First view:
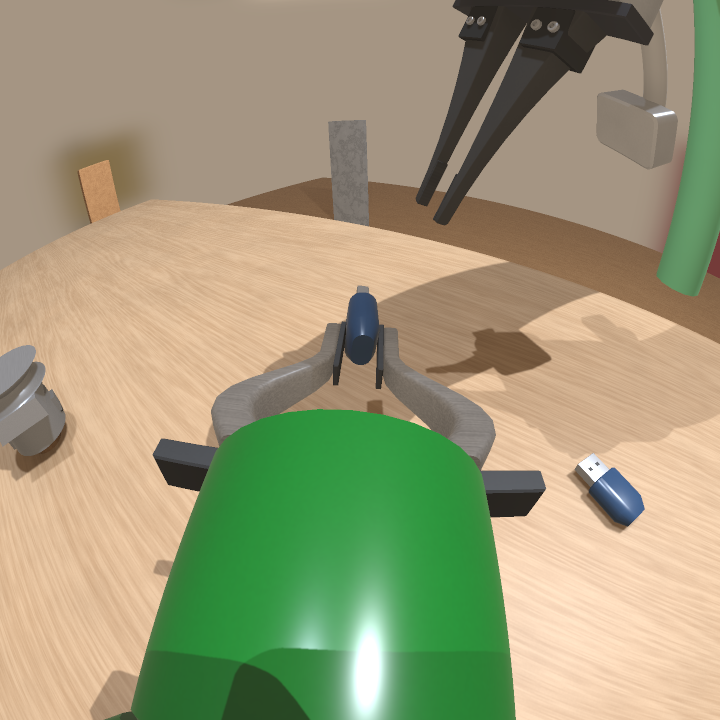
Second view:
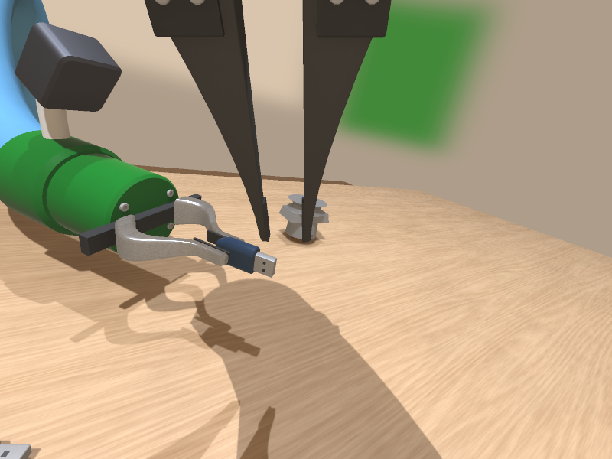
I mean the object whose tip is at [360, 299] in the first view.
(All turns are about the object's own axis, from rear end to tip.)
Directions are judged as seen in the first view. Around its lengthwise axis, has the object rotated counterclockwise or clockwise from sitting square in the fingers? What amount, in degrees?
clockwise, 5 degrees
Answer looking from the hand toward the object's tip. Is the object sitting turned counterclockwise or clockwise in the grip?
clockwise
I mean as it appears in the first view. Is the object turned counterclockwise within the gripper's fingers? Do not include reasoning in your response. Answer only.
no
